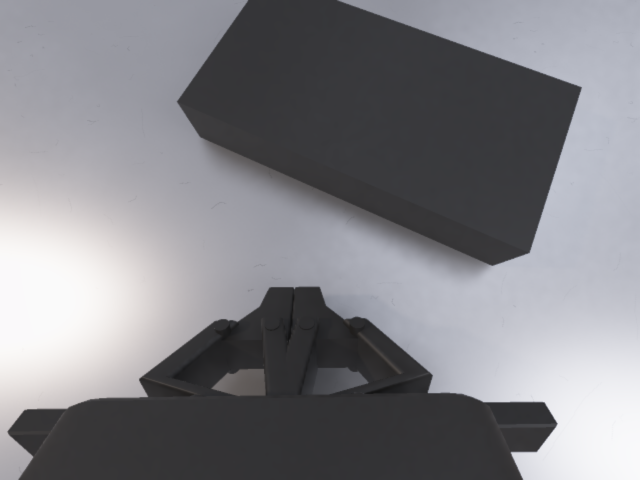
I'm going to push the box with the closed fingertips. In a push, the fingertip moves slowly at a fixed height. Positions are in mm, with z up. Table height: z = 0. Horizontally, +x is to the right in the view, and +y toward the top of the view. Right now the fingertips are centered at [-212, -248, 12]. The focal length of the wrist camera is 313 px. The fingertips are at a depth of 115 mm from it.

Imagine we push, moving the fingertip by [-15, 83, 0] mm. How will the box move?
It slides, and turns clockwise by about 20° (seen from above).

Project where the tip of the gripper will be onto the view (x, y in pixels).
[266, 107]
